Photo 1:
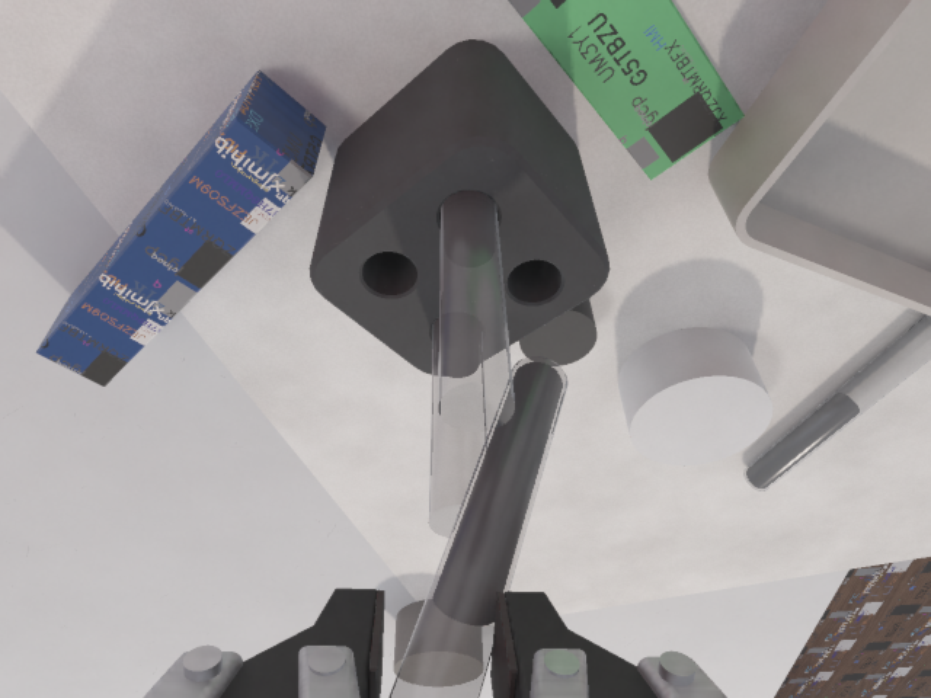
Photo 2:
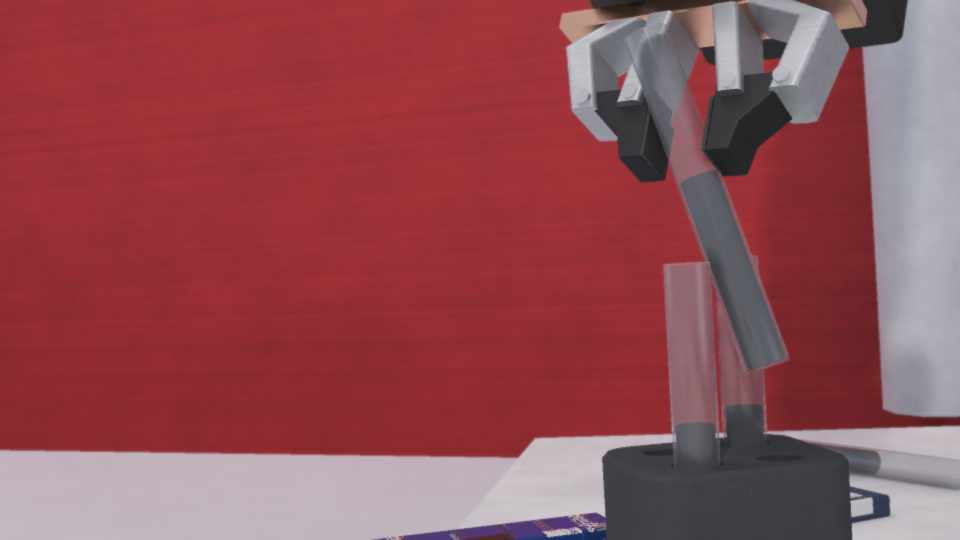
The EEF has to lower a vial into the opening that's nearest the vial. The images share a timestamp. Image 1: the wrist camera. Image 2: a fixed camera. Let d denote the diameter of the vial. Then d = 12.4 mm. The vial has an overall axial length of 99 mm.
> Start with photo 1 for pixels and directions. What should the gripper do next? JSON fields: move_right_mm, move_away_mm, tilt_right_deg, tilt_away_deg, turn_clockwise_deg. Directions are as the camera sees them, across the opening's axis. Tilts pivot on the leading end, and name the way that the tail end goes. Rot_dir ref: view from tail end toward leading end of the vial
{"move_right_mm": 1.6, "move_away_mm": -5.0, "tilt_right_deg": 18, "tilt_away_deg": 5, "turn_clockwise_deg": 0}
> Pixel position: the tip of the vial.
(540, 375)
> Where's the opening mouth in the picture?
(534, 283)
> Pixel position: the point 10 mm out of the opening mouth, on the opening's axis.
(538, 311)
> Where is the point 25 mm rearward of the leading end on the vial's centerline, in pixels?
(511, 463)
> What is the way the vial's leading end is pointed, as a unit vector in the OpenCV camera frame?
[0.30, -0.64, 0.71]
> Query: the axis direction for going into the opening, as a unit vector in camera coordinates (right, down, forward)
[-0.02, -0.70, 0.72]
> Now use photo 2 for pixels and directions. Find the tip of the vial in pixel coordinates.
(768, 367)
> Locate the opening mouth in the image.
(780, 456)
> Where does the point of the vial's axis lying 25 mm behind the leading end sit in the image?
(736, 280)
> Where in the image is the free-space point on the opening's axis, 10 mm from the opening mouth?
(778, 420)
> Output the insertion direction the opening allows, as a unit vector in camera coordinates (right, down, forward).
[0.06, 1.00, 0.04]
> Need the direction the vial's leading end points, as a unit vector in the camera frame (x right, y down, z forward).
[0.32, 0.94, -0.15]
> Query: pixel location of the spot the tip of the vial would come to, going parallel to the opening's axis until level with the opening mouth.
(772, 460)
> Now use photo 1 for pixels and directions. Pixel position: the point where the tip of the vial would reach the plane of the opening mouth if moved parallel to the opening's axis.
(530, 300)
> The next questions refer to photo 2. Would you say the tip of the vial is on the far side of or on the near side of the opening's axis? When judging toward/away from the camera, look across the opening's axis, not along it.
near side
